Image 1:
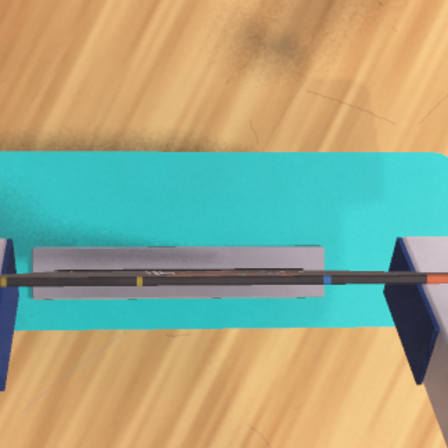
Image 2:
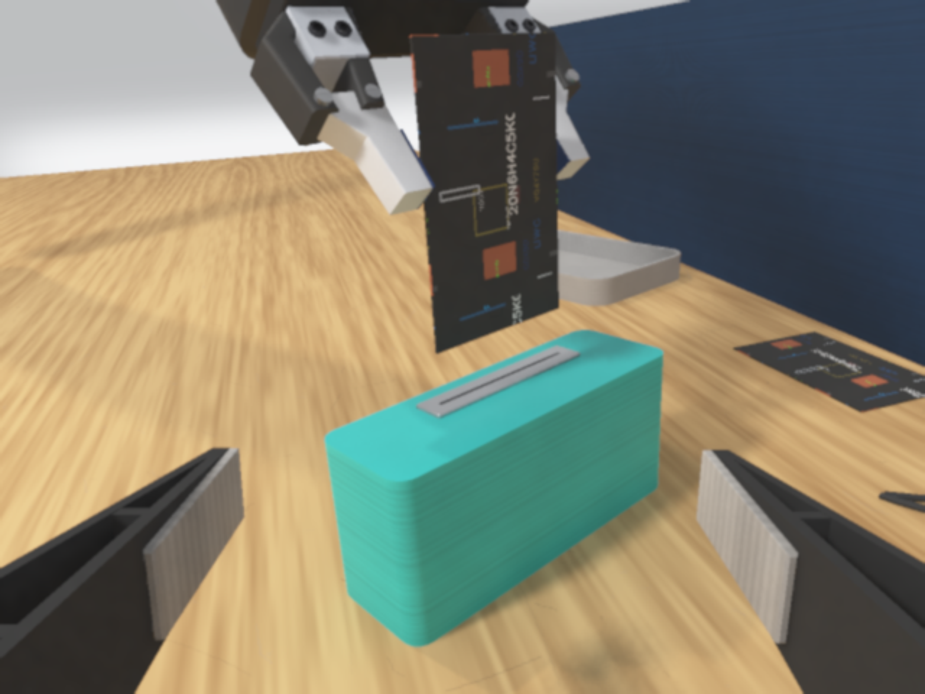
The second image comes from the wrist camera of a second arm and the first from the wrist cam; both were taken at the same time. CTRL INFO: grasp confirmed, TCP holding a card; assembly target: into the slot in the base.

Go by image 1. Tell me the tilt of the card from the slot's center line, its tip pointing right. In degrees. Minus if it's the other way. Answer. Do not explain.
0
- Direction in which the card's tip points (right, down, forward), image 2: [0.06, 0.93, 0.37]
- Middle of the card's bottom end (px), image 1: (184, 273)
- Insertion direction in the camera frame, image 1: [-0.06, -0.01, 1.00]
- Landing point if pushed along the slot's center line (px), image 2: (503, 376)
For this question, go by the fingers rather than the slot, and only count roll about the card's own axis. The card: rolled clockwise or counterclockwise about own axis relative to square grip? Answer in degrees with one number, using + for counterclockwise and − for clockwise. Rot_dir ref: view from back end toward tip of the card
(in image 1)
0
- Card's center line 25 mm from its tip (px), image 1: (194, 274)
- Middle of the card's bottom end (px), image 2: (501, 329)
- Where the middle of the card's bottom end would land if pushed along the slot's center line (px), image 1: (179, 272)
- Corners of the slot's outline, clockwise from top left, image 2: (439, 402), (556, 352), (559, 353), (443, 404)
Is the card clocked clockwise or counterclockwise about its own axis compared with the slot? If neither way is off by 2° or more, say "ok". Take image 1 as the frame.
ok
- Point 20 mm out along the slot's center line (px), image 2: (501, 318)
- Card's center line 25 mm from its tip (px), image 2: (498, 252)
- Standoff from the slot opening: 16 mm
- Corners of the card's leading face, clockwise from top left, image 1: (55, 271), (311, 270), (311, 274), (55, 276)
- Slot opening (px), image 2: (503, 376)
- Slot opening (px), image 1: (179, 272)
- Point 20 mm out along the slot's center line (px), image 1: (185, 273)
